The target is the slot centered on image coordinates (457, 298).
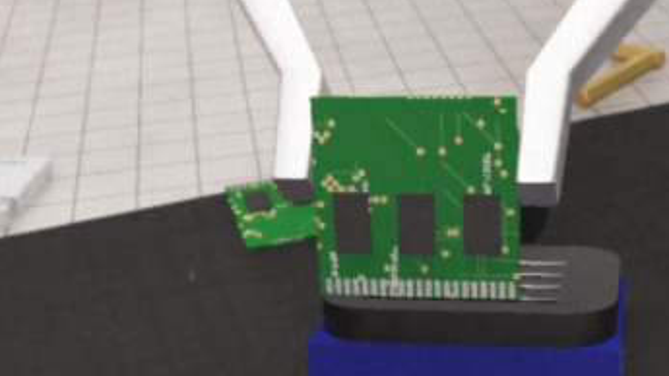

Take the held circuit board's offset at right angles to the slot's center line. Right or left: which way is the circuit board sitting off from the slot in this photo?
left
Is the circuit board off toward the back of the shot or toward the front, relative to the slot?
Toward the front
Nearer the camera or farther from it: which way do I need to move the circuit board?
Farther from it.
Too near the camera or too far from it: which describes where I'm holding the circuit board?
Too near the camera.
